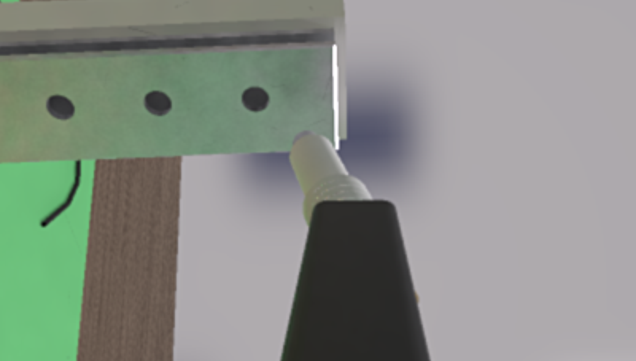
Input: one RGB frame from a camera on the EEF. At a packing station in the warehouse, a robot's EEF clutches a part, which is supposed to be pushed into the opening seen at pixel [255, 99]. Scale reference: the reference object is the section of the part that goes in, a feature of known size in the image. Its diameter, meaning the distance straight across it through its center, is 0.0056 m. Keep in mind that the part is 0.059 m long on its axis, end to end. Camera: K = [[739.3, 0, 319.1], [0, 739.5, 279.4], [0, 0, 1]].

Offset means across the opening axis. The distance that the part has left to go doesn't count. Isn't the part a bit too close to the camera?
No
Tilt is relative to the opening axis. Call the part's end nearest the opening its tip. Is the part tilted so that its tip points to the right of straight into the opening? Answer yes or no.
no
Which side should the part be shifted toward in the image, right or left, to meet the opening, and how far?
Left, 11.1 mm
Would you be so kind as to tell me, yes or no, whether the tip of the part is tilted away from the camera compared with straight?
Yes
